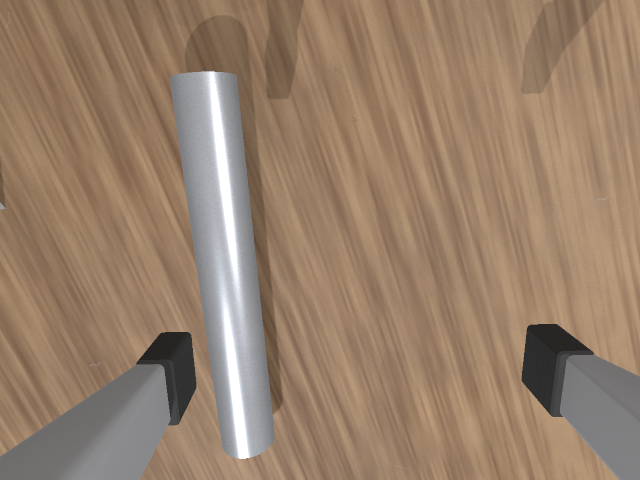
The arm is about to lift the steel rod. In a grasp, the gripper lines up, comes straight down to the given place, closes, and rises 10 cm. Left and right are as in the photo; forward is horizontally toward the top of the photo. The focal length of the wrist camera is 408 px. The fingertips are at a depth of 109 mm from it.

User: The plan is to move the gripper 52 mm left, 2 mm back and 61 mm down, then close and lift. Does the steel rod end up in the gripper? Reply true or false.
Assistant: false

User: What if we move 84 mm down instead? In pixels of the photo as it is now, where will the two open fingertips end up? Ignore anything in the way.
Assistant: [246, 266] and [435, 262]

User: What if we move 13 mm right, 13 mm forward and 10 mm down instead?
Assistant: [247, 300] and [557, 293]

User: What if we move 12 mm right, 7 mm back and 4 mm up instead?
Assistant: [238, 391] and [572, 384]

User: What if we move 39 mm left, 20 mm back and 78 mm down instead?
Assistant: [162, 312] and [351, 307]

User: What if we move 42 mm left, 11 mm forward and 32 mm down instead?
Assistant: [95, 281] and [356, 276]
